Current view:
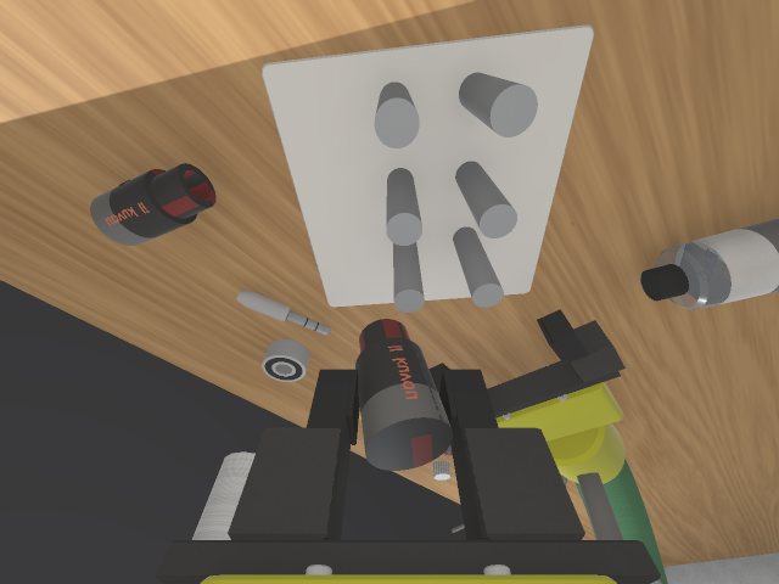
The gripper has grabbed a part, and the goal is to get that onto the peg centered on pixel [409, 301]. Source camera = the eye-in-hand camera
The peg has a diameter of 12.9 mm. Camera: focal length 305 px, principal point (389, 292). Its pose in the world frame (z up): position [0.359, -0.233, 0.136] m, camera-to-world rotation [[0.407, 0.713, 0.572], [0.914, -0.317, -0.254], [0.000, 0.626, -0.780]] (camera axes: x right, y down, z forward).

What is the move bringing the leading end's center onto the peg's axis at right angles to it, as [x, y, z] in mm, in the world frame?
[-4.5, 13.8, 0.0]
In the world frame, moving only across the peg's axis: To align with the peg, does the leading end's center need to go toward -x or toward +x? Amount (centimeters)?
0.5 cm -x
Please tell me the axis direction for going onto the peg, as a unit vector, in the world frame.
[0.00, 0.00, -1.00]
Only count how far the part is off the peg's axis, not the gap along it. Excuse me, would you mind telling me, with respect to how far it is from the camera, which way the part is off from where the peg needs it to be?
Too far from the camera
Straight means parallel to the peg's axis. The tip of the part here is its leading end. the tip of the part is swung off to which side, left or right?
left
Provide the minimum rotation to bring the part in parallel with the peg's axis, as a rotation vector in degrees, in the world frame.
[12, 1, 0]
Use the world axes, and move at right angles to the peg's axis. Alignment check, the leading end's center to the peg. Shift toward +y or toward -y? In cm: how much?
1.4 cm +y
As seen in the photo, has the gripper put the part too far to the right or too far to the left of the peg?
It has put it too far to the left.
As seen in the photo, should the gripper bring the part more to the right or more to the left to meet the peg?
It should bring it more to the right.
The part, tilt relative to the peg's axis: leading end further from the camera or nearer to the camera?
further
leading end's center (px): (383, 337)
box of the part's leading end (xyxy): [359, 318, 407, 355]
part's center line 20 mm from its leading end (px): (392, 374)
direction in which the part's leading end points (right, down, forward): [-0.18, -0.54, 0.82]
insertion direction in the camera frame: [0.00, -0.63, 0.78]
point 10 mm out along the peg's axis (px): (410, 317)
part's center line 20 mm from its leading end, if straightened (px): (382, 379)
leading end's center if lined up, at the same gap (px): (410, 320)
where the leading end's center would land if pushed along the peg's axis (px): (383, 318)
